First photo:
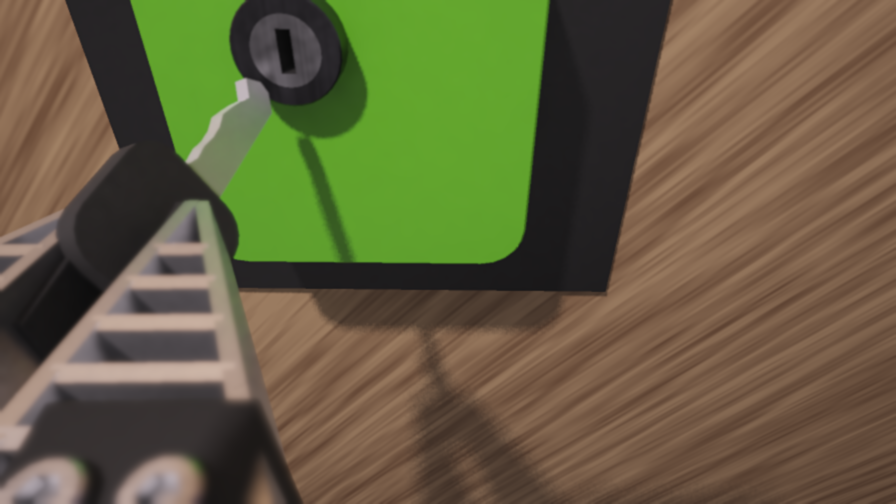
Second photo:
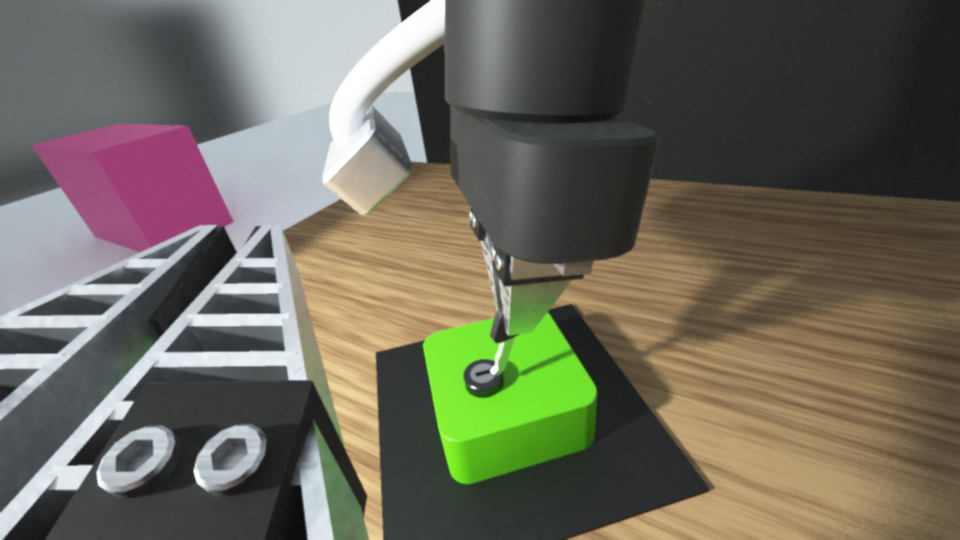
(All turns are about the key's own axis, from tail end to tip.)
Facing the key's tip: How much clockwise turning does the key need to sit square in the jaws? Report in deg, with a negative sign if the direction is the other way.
-24
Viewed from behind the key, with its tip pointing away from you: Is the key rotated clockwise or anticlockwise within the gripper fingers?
anticlockwise
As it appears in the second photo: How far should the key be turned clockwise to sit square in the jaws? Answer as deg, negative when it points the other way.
24
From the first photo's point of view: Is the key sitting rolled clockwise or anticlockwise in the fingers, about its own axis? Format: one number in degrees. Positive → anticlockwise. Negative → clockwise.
24
